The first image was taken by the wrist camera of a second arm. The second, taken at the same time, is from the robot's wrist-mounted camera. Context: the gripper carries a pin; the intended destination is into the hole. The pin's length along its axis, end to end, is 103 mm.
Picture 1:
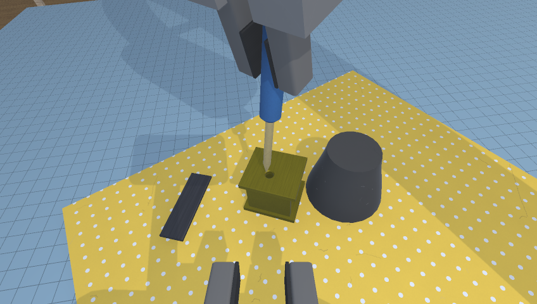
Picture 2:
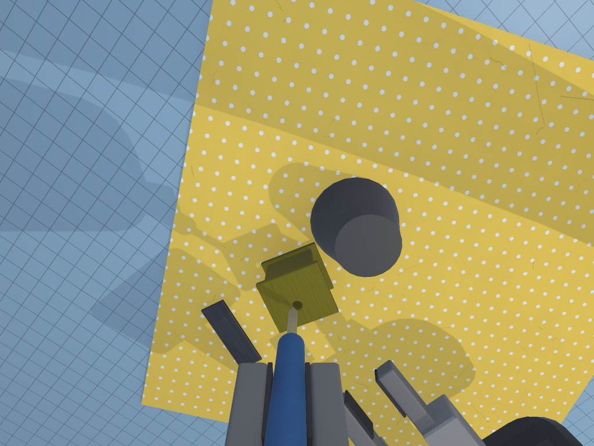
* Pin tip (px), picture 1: (266, 171)
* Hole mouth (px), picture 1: (269, 174)
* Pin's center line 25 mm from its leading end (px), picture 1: (268, 139)
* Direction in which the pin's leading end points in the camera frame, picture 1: [-0.05, 0.75, 0.66]
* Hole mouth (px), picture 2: (297, 305)
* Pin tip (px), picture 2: (293, 307)
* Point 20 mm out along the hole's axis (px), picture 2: (297, 328)
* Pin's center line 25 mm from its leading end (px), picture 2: (292, 328)
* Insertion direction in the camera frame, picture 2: [0.00, -0.30, 0.95]
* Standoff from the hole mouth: 1.4 mm
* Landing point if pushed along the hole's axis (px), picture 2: (293, 306)
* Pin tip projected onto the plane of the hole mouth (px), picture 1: (266, 172)

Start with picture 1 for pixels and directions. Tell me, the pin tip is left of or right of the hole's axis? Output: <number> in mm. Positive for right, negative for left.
-1.6

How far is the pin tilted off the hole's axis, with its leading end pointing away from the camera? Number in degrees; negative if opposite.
-7

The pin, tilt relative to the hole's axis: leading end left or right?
Left

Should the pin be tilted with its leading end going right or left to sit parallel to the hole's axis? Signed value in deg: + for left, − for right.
-6

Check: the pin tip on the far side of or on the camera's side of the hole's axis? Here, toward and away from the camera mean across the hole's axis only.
Far side

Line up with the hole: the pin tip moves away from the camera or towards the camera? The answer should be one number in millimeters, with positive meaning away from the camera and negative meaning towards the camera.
-1.2
